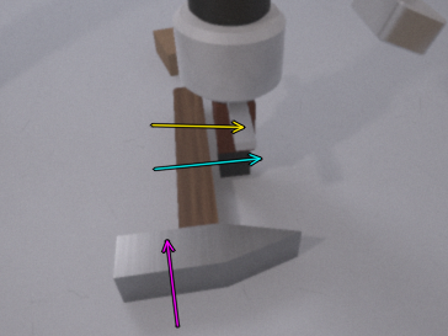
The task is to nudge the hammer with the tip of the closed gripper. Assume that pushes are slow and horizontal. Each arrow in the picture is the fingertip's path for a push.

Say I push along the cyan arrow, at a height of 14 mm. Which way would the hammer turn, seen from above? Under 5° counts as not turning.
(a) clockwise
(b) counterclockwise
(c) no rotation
a
